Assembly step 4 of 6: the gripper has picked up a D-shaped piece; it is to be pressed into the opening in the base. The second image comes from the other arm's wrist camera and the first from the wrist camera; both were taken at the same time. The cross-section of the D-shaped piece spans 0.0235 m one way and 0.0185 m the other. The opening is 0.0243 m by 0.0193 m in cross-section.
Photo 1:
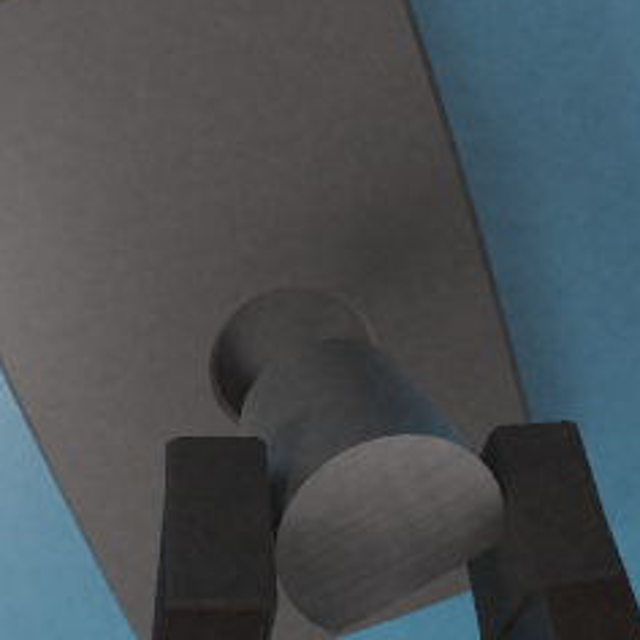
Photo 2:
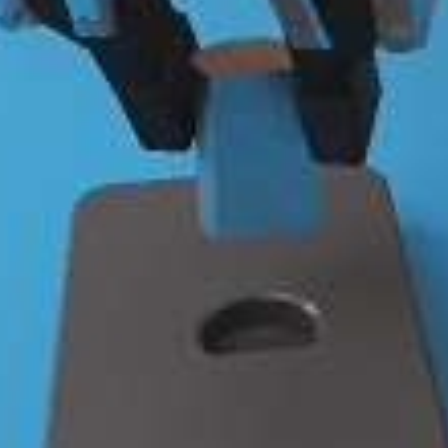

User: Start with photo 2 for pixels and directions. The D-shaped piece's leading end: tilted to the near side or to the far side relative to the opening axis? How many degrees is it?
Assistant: near side, 5°

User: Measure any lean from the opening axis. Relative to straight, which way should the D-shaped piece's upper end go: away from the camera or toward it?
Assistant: Its upper end should go toward the camera.

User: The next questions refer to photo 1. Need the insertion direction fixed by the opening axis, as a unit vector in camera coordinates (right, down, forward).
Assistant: [-0.01, -0.19, 0.98]

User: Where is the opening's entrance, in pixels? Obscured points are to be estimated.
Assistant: [295, 366]

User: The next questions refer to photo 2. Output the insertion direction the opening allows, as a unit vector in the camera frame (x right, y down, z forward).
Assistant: [0.06, 0.78, 0.63]

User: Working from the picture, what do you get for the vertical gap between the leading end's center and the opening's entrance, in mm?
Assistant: 24.5 mm

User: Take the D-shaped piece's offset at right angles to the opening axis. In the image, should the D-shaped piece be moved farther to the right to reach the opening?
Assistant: No

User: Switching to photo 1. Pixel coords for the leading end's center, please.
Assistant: [330, 424]

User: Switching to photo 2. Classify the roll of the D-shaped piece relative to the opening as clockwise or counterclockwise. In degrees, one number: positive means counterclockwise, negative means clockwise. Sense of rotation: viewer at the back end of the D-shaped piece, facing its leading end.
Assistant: 9

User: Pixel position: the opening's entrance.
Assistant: [259, 328]

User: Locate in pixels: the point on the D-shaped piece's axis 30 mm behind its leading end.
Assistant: [256, 69]

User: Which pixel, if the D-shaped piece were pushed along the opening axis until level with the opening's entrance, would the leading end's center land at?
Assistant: [269, 320]

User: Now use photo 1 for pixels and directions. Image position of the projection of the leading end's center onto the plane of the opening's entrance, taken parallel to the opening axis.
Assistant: [304, 348]

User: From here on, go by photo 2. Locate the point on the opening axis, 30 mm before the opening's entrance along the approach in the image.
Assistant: [246, 200]

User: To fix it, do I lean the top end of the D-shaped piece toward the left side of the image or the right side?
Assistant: Left side

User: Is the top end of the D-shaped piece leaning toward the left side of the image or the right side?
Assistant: Right side

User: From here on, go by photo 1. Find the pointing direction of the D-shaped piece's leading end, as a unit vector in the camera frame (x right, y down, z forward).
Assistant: [-0.04, -0.09, 1.00]

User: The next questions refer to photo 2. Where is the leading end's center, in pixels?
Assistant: [259, 217]

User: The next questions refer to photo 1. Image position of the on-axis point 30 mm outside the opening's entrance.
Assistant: [326, 466]

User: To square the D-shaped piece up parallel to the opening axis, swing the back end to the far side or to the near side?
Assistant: far side

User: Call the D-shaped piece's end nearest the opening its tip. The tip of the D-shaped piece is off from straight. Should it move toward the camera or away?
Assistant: toward

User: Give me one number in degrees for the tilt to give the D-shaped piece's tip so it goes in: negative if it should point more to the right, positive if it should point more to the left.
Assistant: -4°

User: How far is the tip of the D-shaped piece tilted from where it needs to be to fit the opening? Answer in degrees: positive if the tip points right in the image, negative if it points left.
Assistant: -4°
